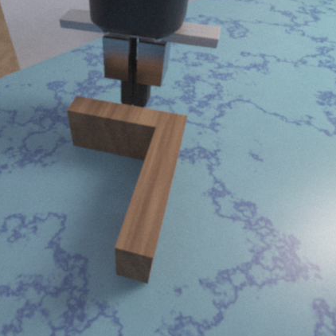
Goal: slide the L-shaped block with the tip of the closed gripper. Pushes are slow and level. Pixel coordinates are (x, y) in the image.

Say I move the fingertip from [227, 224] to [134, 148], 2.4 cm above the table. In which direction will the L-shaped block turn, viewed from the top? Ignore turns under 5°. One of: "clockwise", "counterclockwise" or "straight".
straight
